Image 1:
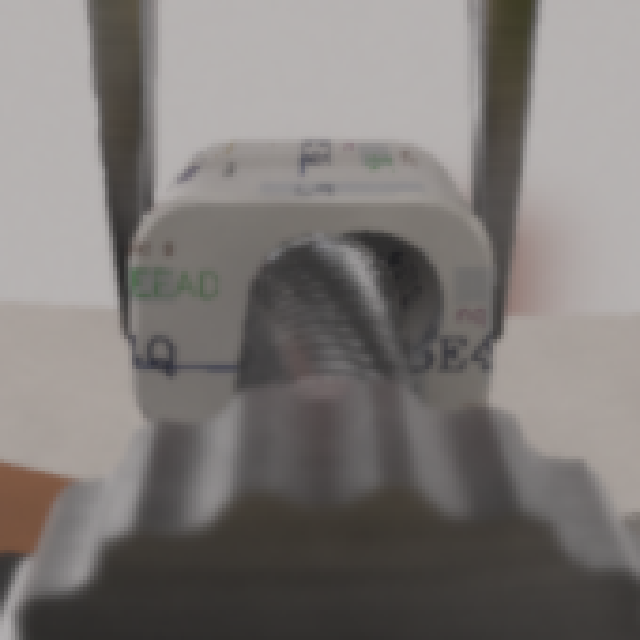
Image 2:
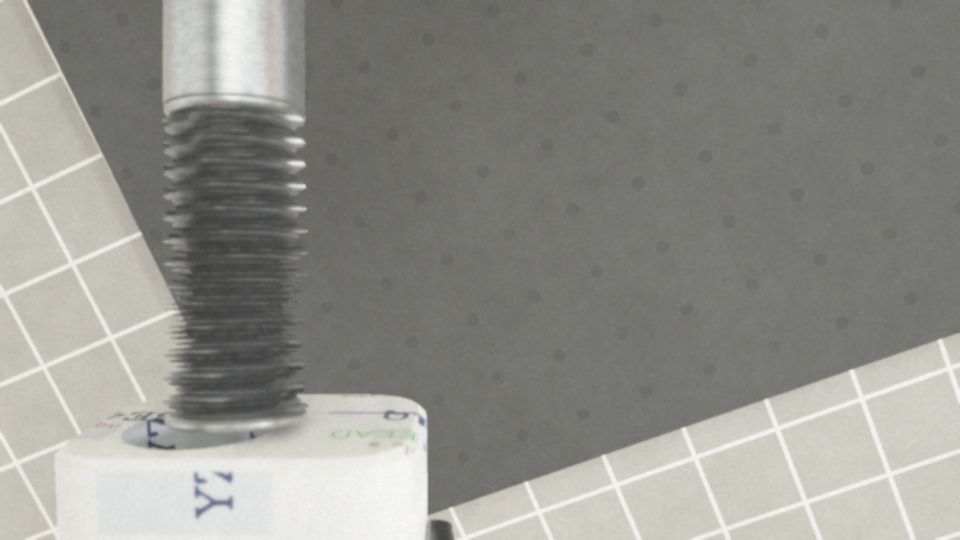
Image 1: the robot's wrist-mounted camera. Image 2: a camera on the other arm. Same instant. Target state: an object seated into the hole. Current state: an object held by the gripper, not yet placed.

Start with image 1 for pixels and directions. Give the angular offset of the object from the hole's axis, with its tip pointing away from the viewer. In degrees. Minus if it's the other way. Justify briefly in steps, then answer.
Tip at [322, 301]
50 mm back along its center line: [333, 571]
If it were straight, that would be at [321, 496]
The difference has a component of 78.6 px away from the viewer
At about 13.3 px/mm, that's 78.6 / 13.3 = 5.9 mm
Its rear end leans asin(5.9 / 50) = 7° that way, so its tip points toward the viewer
So: -7

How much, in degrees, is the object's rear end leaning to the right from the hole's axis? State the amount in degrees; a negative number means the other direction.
0

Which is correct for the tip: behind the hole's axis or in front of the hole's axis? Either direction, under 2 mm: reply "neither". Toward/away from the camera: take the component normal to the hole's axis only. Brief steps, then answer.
Image 1: tip at [322, 301], hole at [366, 306]
Image 2: tip at [237, 422], hole at [200, 428]
Let g be the gap along the axis, d the offset away from image 1's camera, and s the offset to the right in image 1
s ≈ -4.5 mm
In image 1 it looks -1.1 mm out along the axis: 0.26 g + 0.96 d + 0.06 s = -1.1
In image 2 it looks 0.3 mm out along the axis: 0.97 g + 0.25 d + 0.07 s = 0.3
Solving: g = 0.9 mm, d = -1.1 mm
So: neither
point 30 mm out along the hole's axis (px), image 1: [378, 401]
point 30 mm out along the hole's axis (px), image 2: [192, 163]
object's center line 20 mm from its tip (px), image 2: [236, 245]
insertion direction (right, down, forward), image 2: [0.00, 1.00, 0.09]
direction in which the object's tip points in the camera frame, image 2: [0.01, 1.00, -0.03]
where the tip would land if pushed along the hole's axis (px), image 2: [237, 430]
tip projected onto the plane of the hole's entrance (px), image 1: [322, 299]
